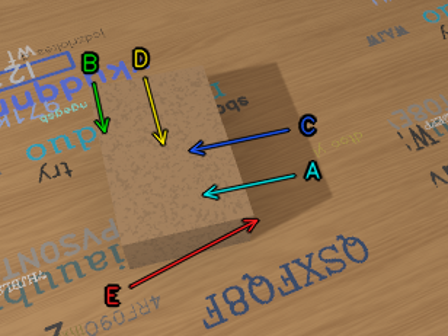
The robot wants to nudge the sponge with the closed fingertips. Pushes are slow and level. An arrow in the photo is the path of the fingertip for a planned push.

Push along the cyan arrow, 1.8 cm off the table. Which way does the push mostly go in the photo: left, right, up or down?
left

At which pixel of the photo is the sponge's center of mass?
[167, 163]

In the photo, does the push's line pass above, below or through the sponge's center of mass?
Below it

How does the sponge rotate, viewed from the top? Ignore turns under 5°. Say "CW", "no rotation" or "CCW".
CW
